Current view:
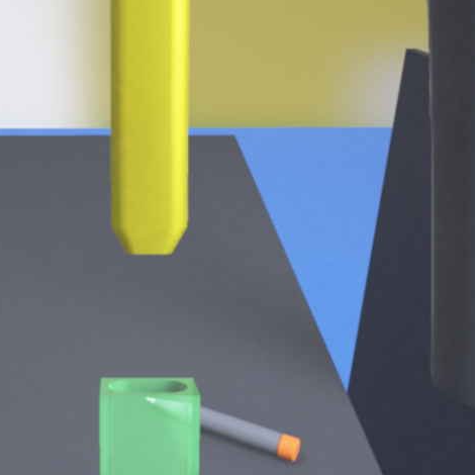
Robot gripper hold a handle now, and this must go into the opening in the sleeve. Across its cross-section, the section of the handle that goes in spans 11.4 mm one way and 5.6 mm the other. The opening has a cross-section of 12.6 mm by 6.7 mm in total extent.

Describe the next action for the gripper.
Turn the handle 4° counterclockwise, as seen from its tail end. Shift the handle 3.3 mm away from the camera. Then push it straight in.
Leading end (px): [148, 253]
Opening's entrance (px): [148, 386]
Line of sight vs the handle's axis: 85°
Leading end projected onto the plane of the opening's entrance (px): [148, 392]
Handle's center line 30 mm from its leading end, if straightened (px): [150, 46]
